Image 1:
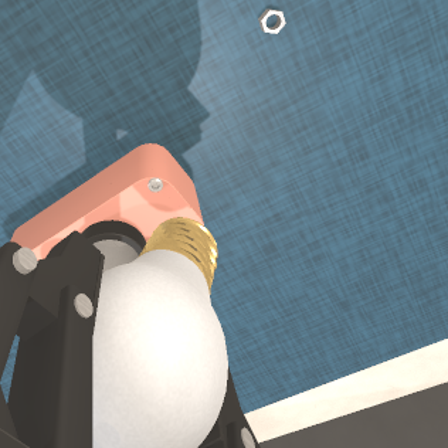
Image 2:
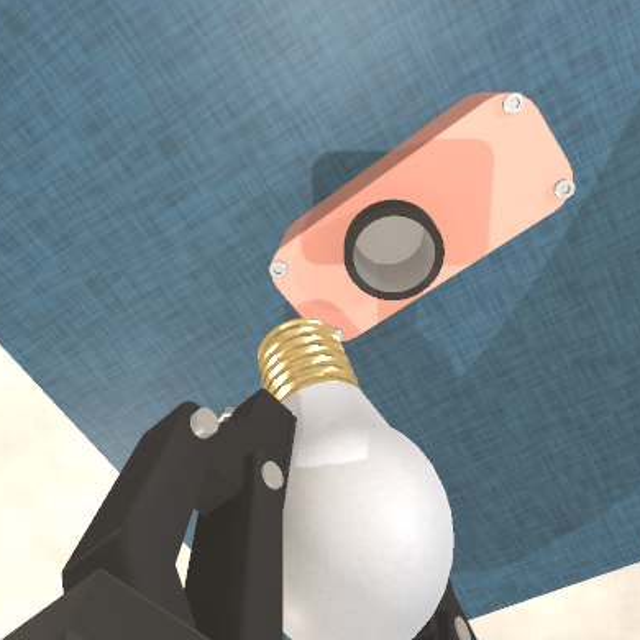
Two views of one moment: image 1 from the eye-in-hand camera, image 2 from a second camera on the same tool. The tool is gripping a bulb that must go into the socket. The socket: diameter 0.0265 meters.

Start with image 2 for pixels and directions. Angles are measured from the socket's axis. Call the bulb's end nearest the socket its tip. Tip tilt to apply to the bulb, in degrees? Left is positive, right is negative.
-19°
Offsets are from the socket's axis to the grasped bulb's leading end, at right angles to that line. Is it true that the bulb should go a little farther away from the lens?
No
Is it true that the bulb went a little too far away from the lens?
Yes
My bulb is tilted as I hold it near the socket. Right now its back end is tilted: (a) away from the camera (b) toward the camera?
a
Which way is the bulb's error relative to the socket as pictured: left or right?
Left
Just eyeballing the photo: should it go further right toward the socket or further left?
It should go further right.
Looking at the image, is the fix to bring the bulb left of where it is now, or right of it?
The fix is to bring it right.
